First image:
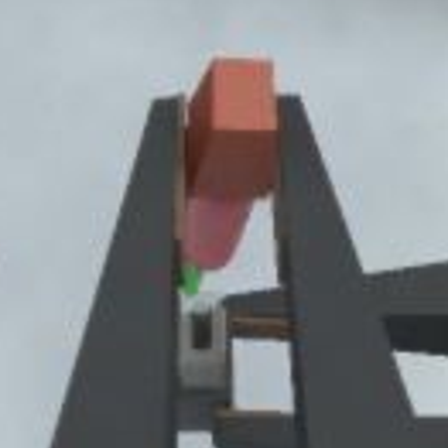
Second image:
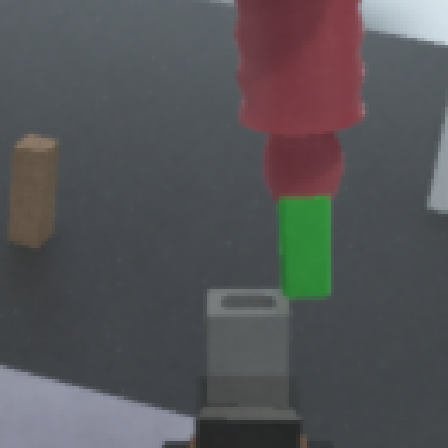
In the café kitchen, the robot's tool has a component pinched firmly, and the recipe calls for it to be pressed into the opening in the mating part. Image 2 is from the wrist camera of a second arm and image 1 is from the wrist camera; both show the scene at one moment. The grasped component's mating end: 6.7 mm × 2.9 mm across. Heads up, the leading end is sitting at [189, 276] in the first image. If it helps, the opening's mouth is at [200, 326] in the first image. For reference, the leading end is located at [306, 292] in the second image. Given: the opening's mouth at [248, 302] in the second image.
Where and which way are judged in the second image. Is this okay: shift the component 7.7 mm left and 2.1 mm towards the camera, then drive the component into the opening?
Not yet. Tilt the component's back end 2.4° right and 8.0° away from the camera, pivoting on its leading end. Then make that move, and slide it straight in.
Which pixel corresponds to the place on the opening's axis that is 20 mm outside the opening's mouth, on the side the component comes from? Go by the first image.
[196, 280]
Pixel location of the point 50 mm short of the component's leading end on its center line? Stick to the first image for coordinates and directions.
[225, 156]
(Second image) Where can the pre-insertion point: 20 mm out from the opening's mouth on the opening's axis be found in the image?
[248, 161]
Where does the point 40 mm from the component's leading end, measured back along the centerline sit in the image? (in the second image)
[298, 14]
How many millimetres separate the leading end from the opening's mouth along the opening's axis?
0.4 mm
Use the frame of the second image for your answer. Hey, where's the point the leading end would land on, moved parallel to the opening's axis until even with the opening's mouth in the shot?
[306, 295]
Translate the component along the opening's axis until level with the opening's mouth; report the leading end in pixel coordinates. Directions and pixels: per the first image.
[189, 277]
